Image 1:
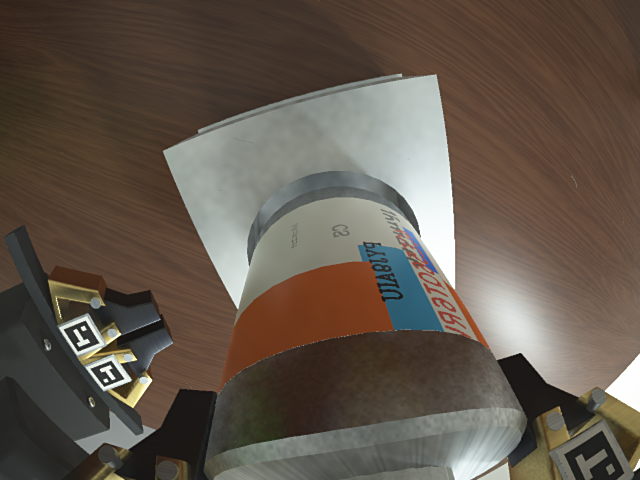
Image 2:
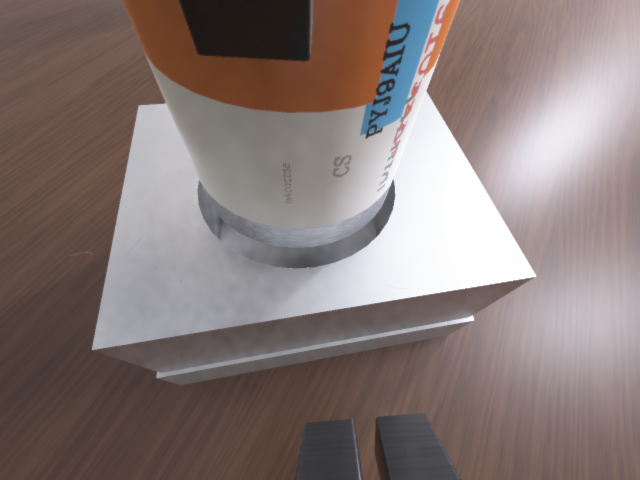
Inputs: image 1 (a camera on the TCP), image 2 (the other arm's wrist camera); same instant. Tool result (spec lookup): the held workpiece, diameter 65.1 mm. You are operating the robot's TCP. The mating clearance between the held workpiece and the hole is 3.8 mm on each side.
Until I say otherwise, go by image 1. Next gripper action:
It's lined up and straight, so slide it straight in.
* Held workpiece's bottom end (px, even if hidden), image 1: (336, 263)
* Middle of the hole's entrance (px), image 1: (335, 257)
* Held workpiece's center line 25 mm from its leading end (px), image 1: (343, 305)
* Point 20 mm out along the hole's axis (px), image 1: (340, 287)
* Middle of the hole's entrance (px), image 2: (298, 180)
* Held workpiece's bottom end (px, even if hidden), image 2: (298, 171)
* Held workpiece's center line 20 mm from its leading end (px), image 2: (297, 125)
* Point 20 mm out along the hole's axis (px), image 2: (297, 136)
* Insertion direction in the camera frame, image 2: [-0.05, 0.51, 0.86]
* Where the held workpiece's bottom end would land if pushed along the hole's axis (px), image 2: (298, 180)
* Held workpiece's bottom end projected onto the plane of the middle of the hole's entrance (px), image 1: (335, 257)
